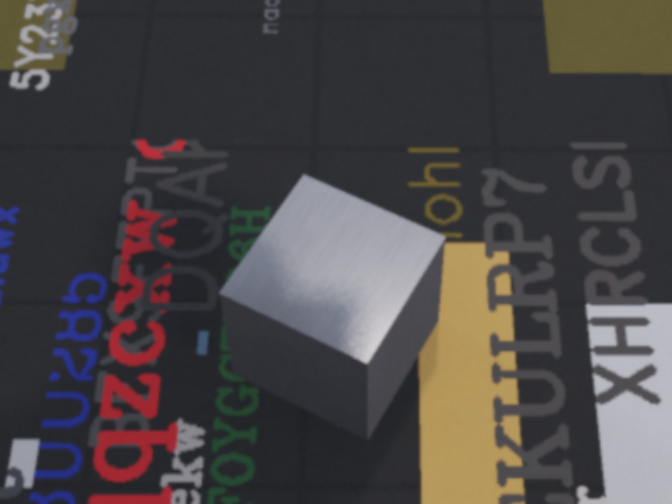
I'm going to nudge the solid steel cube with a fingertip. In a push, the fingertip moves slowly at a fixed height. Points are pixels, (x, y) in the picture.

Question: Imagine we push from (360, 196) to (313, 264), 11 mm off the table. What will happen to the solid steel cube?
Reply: It slides, and turns counterclockwise by about 25° (seen from above).
